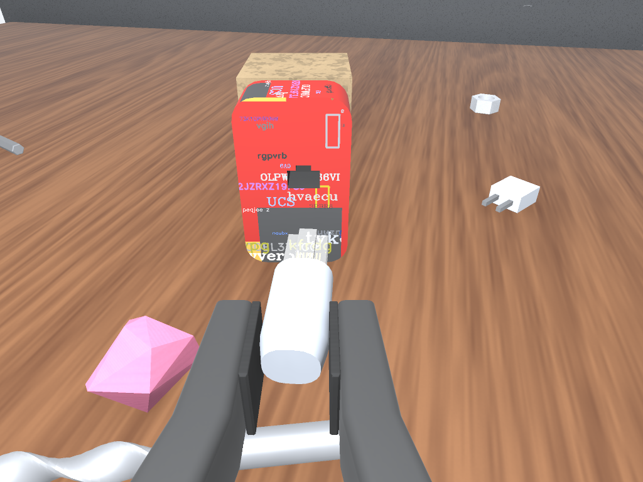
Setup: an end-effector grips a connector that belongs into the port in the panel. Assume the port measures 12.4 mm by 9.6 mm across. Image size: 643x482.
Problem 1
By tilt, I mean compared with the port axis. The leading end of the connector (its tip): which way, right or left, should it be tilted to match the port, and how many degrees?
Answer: Left, 3°
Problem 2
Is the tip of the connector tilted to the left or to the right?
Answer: The tip is tilted to the right.
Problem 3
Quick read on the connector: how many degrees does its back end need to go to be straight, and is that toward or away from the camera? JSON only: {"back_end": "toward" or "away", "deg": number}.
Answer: {"back_end": "toward", "deg": 4}
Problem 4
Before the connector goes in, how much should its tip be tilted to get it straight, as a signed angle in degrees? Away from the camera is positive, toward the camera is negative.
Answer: +4°
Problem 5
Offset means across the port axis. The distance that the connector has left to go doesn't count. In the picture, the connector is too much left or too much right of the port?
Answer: Too much right
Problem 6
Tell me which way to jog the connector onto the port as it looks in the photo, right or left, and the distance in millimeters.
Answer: Left, 3.0 millimeters
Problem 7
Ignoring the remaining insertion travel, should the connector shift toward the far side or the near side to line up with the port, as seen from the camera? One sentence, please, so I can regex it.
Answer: It should shift toward the far side.
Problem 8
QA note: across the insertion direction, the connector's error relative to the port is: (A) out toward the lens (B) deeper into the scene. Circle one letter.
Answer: A
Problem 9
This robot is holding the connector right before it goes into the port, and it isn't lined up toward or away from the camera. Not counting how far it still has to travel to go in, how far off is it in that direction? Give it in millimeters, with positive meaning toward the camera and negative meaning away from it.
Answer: +0.9 mm
